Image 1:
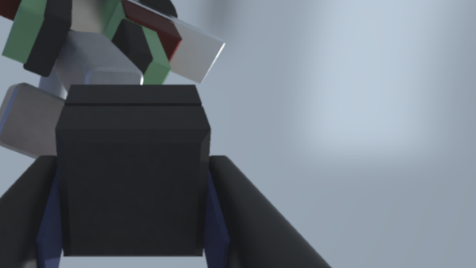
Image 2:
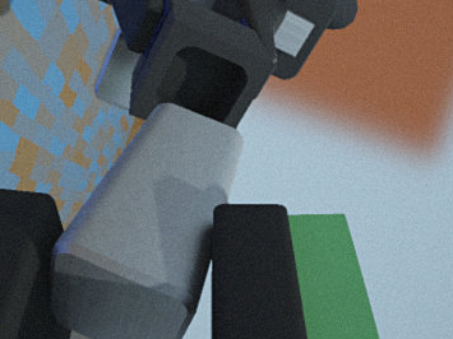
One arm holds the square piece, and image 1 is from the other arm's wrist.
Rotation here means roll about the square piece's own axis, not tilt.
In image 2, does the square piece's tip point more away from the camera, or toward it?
Away
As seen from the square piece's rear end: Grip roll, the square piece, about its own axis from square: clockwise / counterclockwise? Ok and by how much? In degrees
Clockwise, 17°
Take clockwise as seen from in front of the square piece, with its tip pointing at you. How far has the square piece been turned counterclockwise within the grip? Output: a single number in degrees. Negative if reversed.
17
